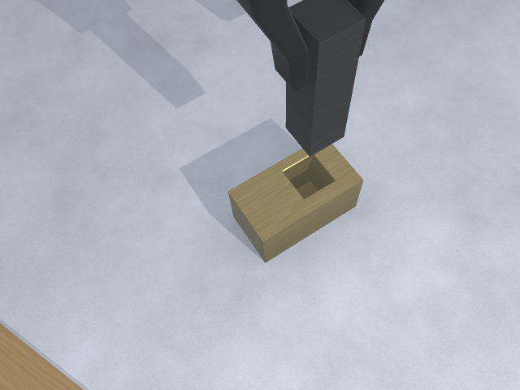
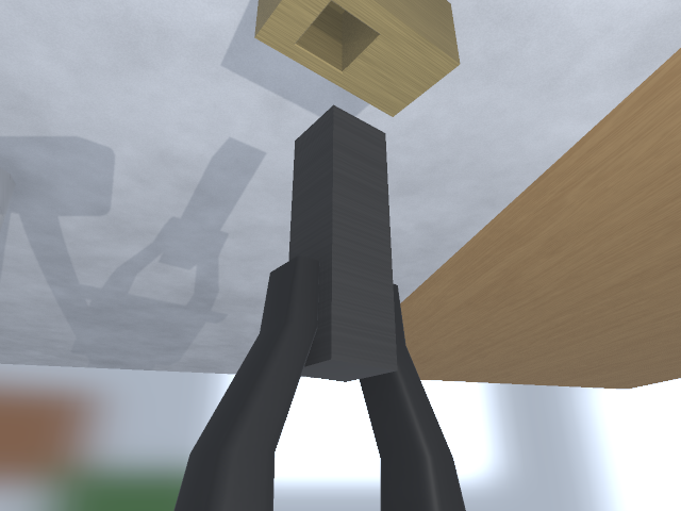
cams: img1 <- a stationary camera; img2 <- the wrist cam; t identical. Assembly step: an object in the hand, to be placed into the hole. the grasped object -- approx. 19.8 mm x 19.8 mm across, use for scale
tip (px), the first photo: (314, 132)
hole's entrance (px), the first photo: (308, 175)
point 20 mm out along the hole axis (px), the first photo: (310, 156)
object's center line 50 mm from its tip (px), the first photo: (321, 56)
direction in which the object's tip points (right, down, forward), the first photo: [0.05, 0.47, 0.88]
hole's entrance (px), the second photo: (337, 40)
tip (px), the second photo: (339, 136)
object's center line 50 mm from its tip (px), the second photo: (339, 290)
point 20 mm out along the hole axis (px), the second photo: (337, 83)
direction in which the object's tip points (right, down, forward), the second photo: [0.00, -0.90, 0.43]
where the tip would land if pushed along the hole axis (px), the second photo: (339, 37)
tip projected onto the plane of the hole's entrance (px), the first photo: (310, 177)

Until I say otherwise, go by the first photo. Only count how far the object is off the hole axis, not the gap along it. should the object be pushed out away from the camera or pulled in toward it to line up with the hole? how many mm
pushed out away from the camera, 0.9 mm

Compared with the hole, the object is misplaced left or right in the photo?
Right

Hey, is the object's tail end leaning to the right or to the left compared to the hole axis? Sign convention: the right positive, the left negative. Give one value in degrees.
0

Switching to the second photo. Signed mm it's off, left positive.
-0.7 mm
